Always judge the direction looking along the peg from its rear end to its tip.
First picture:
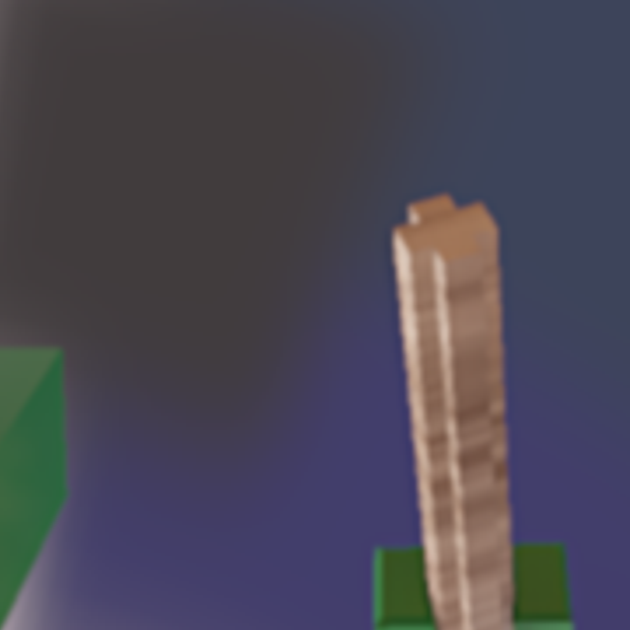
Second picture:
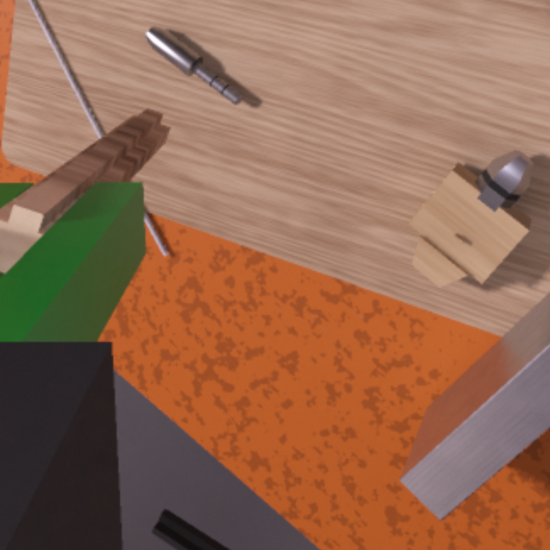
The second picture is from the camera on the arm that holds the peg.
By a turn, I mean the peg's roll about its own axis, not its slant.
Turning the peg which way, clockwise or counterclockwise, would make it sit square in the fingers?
Counterclockwise
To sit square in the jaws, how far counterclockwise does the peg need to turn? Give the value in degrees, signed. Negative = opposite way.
20
